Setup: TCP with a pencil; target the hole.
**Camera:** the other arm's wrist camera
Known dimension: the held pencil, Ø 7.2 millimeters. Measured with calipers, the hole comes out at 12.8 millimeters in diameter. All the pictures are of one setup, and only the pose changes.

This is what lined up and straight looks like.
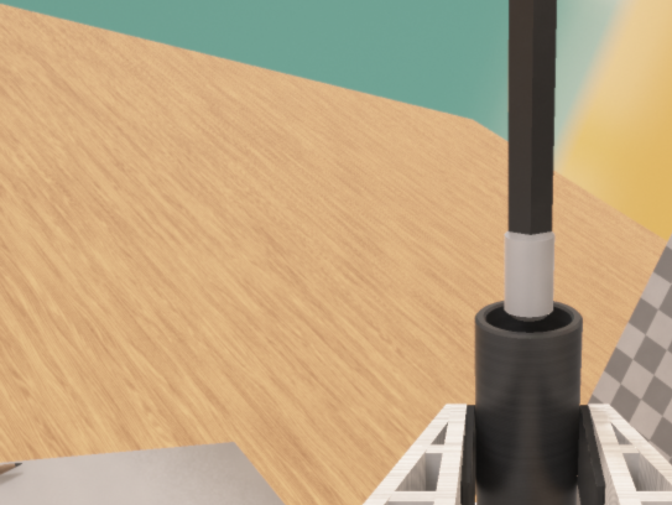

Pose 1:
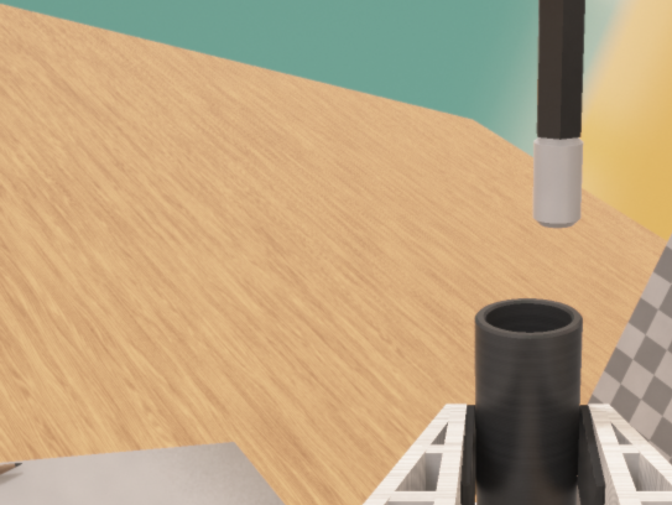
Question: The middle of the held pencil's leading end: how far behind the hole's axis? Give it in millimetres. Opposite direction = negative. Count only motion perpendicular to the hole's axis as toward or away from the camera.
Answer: +7.5
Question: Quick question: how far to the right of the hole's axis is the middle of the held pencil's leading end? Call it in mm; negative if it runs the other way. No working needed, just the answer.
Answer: +3.9
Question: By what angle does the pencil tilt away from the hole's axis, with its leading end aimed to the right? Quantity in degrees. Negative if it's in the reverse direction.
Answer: 0
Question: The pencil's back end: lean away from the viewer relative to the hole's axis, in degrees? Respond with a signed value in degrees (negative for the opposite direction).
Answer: 0
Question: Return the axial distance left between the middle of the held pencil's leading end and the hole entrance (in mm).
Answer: 12.1

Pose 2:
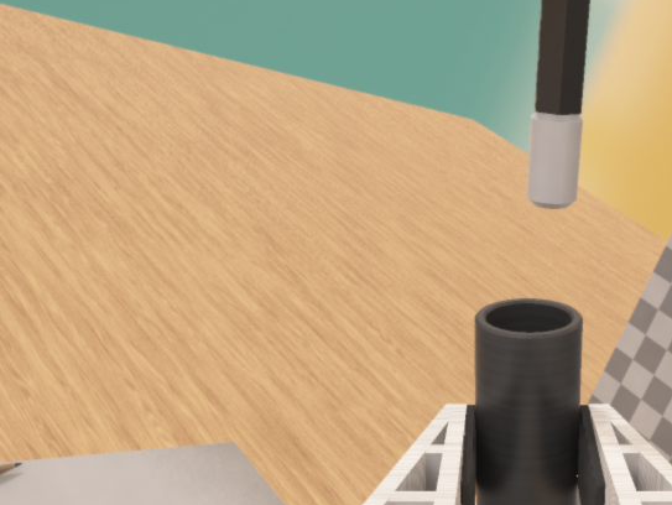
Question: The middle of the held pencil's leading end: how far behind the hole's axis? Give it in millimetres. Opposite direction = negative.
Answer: +1.9
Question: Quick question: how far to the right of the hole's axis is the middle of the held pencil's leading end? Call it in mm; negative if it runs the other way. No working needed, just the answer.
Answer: +3.0
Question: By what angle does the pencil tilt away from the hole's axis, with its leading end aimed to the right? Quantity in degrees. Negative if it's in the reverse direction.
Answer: -3
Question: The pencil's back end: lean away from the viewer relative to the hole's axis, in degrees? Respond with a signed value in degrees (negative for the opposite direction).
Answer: -1
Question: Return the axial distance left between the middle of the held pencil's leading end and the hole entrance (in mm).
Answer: 16.4

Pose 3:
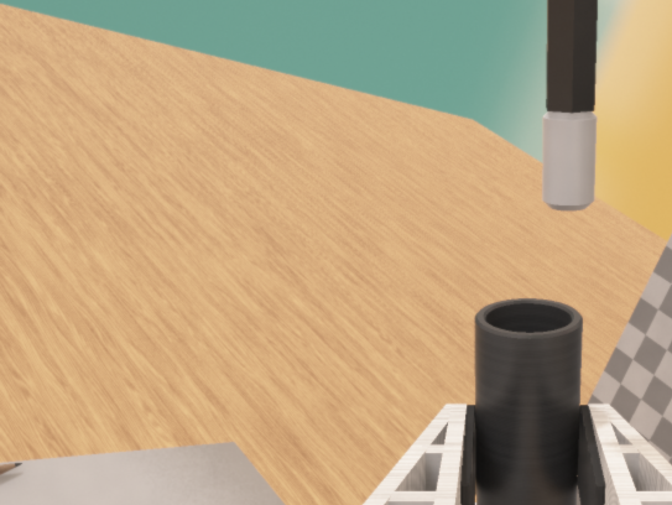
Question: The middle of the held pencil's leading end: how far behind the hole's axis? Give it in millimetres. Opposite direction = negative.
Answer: -2.8
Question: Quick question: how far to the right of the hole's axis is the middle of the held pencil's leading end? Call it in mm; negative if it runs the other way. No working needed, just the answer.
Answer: +5.3
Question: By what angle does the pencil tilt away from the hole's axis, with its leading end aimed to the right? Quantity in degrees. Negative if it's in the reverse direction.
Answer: 0
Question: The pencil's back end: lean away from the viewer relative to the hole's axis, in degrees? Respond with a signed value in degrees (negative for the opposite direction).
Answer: +1
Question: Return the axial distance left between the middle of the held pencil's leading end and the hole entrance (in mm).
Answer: 17.3

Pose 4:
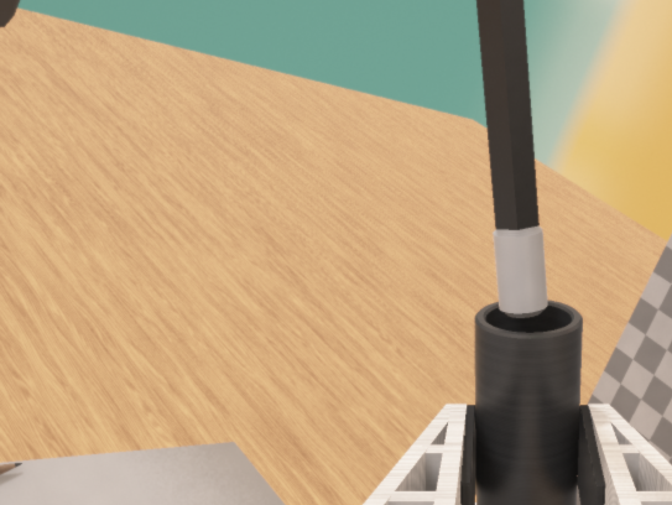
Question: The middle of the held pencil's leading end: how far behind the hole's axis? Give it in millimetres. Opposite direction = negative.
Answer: +0.3
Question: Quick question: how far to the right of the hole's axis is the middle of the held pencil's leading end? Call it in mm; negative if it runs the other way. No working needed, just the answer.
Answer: -0.7
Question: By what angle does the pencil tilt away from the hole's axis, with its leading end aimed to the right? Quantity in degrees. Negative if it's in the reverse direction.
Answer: +5
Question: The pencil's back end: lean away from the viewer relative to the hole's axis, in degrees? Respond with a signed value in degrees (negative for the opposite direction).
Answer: +3
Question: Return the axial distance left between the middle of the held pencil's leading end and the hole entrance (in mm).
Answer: 0.4
